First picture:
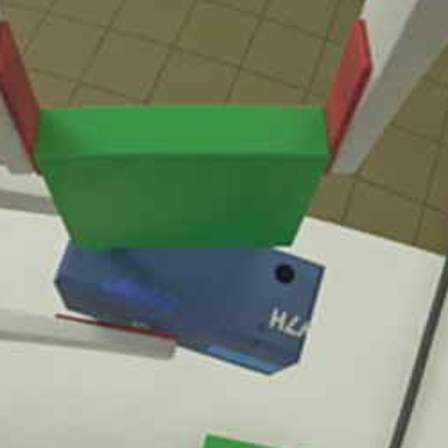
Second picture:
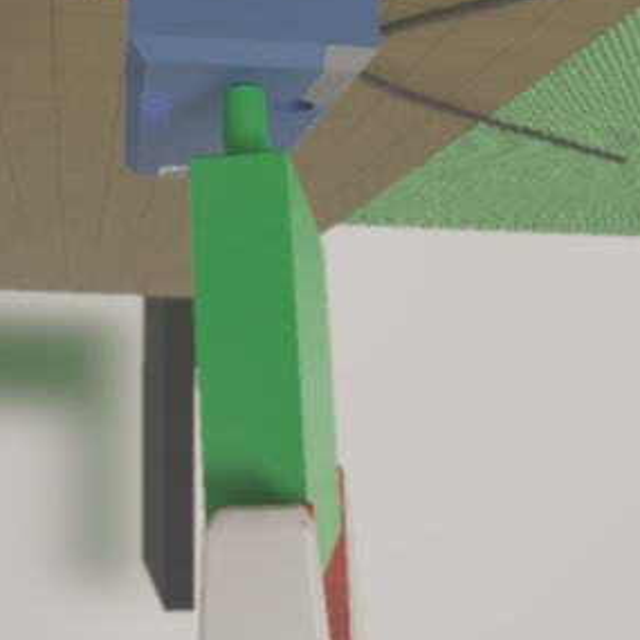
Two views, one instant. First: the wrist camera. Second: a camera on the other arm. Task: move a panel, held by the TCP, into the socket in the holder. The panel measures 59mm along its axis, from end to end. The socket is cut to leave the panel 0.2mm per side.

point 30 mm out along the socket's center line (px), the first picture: [229, 212]
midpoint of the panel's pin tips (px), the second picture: [266, 142]
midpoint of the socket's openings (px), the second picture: [265, 142]
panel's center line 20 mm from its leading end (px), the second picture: [275, 280]
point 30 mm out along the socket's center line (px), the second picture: [265, 339]
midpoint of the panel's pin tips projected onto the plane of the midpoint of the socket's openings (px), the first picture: [182, 243]

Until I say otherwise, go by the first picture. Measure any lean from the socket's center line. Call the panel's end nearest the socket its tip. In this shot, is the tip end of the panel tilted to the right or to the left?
It's tilted to the right.
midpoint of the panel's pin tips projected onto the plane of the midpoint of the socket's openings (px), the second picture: [266, 128]
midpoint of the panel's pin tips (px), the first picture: [182, 241]
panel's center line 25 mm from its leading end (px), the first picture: [182, 202]

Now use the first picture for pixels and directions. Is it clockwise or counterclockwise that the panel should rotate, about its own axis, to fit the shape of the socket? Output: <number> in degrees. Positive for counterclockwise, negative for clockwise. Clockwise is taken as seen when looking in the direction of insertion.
-18

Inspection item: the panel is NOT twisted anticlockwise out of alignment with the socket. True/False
False

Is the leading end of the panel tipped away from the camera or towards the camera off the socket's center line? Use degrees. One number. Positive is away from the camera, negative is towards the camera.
-2
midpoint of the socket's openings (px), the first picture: [213, 249]
